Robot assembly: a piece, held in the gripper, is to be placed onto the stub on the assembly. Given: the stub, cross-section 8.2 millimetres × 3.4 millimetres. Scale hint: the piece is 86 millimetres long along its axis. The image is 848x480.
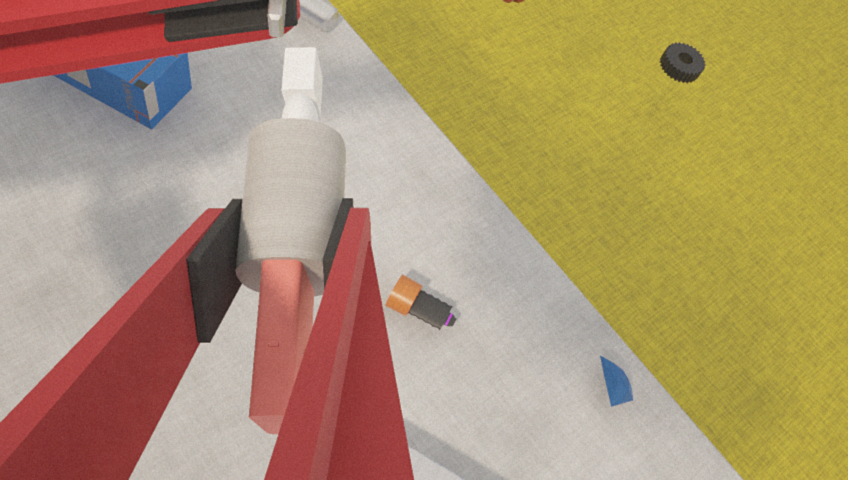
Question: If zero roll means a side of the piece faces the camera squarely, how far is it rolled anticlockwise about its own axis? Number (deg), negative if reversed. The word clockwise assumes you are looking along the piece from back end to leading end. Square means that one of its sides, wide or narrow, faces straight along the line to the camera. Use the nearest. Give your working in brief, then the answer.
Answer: Across its leading end, its midline runs from (289, 63) to (319, 63)
Square to the camera, that would run from (289, 61) to (319, 64)
So it's rolled about 11° anticlockwise
Answer: 11

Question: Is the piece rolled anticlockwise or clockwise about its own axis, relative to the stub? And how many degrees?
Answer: 8° anticlockwise

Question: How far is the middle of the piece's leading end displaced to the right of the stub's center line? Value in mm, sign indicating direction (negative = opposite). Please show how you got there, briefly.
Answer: Leading end at (304, 63), stub at (275, 28)
Gap along the axis ≈ 6.5 mm
Pushed straight on, it lands at (305, 41)
Its miss has a component of 31.5 px to the right
Scale that way ≈ 4.23 px/mm
Offset = 31.5 / 4.23 = 7.4 mm
Answer: 7.4

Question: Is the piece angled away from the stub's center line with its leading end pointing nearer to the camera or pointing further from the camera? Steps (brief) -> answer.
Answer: If it were straight, the piece would be seen about 55° from end-on
It's seen about 53° from end-on
Its back end leans 55 - 53 = 2° nearer to the camera, so its leading end points further from the camera
Answer: further

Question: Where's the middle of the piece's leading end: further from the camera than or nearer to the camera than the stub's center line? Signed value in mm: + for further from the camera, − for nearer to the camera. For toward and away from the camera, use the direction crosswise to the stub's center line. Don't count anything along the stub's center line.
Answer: 3.3

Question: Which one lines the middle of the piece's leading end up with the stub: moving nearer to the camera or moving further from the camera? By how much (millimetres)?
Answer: 3.3 mm nearer

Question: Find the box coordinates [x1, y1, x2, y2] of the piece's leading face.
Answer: [284, 46, 323, 78]

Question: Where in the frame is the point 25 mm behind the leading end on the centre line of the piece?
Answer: (298, 152)

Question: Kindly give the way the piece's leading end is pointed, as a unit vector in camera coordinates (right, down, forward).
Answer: [-0.01, -0.91, 0.41]
